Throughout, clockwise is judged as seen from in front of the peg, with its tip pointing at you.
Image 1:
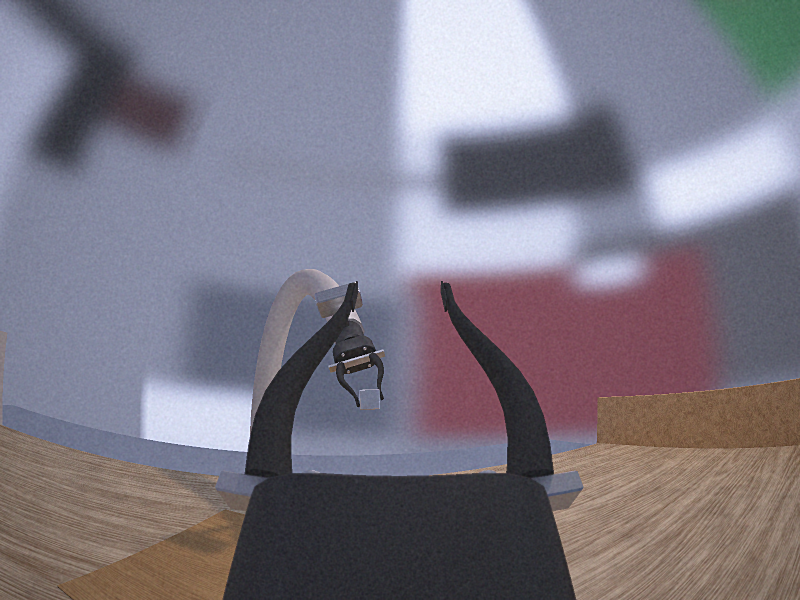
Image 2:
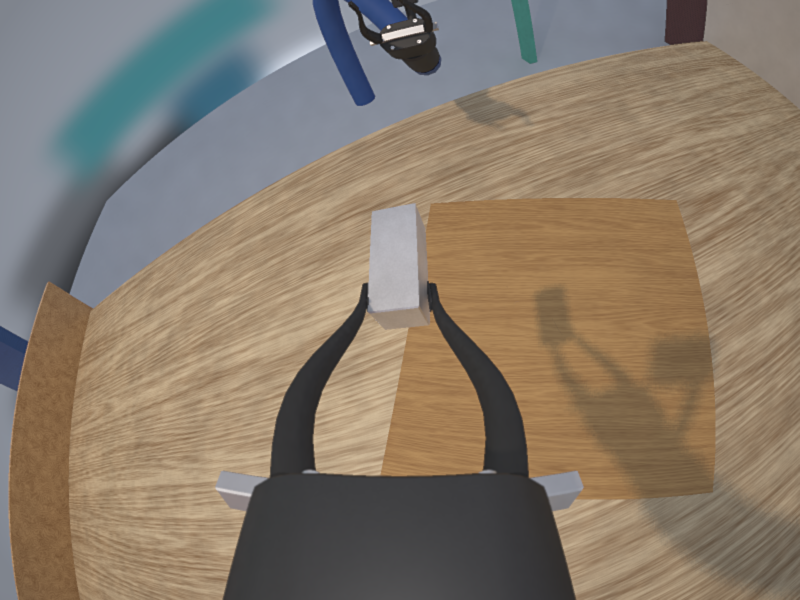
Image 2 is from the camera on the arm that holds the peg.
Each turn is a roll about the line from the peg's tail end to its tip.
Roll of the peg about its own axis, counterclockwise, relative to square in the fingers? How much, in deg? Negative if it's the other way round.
-16
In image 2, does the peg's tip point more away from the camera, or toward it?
away
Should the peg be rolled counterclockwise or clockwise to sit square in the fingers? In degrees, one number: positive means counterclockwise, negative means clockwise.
16
